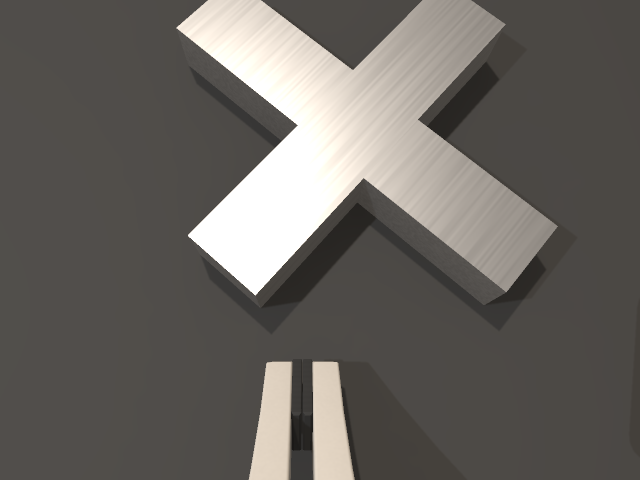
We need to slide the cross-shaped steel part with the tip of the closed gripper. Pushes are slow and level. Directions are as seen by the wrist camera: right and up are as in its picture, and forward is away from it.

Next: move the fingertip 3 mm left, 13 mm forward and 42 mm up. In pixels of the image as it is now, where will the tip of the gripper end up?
(291, 198)

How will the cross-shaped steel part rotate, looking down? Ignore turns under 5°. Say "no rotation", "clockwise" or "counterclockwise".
clockwise
